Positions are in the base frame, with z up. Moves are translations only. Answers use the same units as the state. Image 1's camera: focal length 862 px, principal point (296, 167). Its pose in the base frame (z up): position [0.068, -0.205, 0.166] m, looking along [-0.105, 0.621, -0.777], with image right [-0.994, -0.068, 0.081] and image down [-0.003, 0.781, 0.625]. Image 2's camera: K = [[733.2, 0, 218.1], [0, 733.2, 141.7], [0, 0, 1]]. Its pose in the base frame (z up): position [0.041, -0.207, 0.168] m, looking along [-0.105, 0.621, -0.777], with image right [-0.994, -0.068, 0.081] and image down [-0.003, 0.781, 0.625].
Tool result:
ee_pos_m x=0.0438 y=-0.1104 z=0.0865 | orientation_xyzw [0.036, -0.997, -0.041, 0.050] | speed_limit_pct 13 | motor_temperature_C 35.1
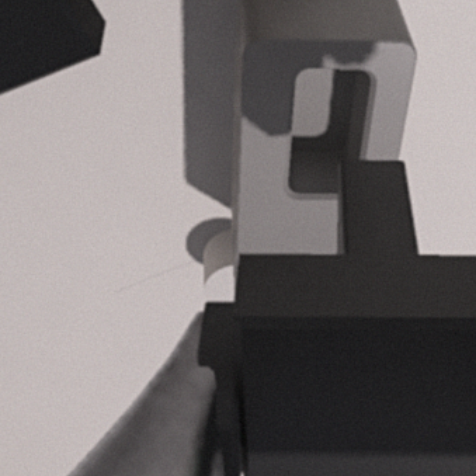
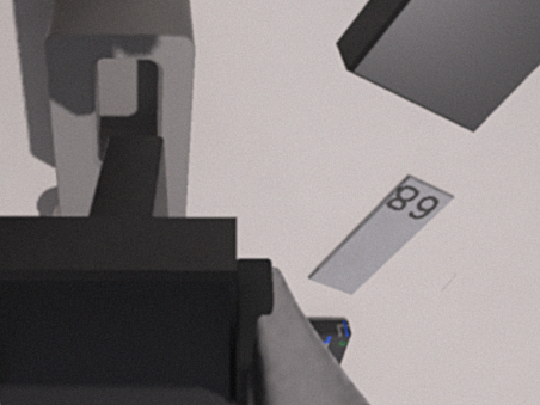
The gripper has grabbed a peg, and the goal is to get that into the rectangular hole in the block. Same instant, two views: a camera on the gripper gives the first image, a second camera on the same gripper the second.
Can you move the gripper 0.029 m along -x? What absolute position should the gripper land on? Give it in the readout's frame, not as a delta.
x=0.0148 y=-0.1104 z=0.0865
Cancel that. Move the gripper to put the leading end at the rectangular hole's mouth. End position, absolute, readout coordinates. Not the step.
x=0.0469 y=-0.1064 z=0.0567
